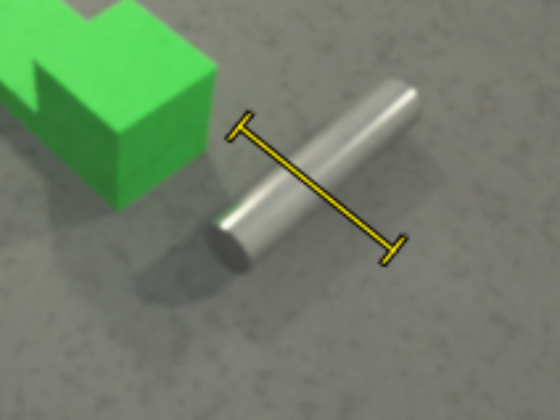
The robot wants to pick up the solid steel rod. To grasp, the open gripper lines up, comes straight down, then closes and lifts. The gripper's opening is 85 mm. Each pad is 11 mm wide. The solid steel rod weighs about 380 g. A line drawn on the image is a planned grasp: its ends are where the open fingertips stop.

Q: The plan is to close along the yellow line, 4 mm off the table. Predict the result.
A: It's held firmly, and lifts cleanly.
